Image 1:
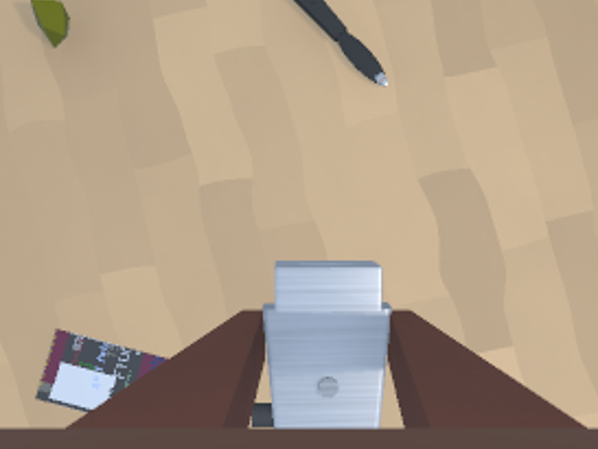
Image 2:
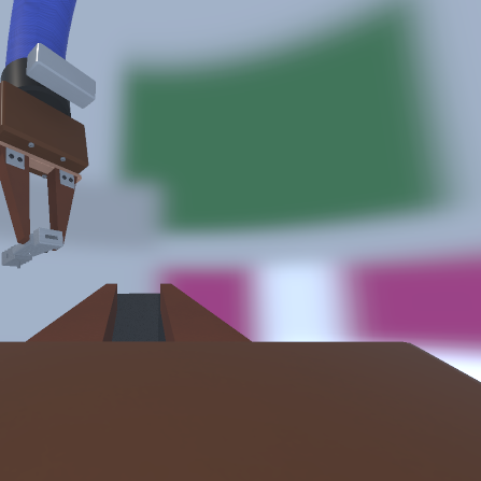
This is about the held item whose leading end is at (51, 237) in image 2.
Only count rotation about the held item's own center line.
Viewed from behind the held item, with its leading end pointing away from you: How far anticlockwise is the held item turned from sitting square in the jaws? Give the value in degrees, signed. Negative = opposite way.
-4
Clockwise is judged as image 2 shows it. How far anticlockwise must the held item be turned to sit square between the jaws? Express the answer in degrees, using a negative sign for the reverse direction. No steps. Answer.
-4
